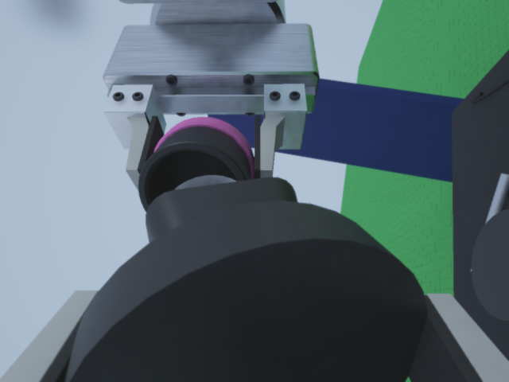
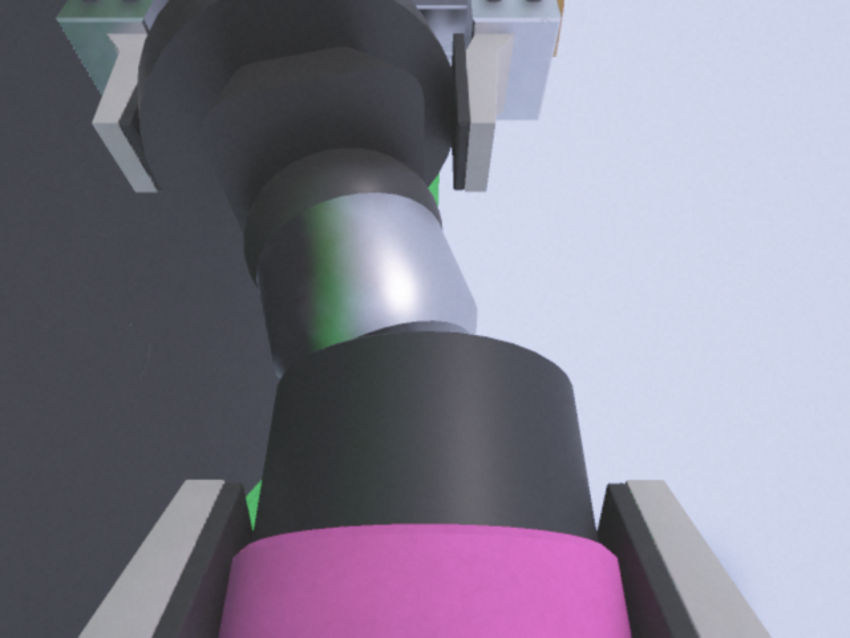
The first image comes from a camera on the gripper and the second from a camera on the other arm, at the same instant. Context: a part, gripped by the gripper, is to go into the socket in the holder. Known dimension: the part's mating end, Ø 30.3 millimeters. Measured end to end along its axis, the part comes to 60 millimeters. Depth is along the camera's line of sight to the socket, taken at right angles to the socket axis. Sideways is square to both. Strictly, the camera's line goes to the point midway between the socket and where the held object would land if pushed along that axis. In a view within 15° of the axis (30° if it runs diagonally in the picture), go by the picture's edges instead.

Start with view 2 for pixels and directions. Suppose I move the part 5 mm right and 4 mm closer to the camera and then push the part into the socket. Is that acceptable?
Not yet. Tilt the part's back end 18° right, pivoting on its tip. Then make that move, and push it straight in.
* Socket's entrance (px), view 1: (193, 195)
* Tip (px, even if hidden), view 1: (206, 213)
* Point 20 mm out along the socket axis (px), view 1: (179, 228)
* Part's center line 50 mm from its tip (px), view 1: (251, 342)
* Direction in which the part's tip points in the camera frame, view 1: [-0.30, -0.41, 0.86]
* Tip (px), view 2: (389, 373)
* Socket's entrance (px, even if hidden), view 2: (425, 403)
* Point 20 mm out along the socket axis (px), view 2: (425, 278)
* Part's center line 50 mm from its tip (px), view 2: (314, 145)
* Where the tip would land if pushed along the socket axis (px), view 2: (388, 413)
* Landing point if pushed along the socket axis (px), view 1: (209, 204)
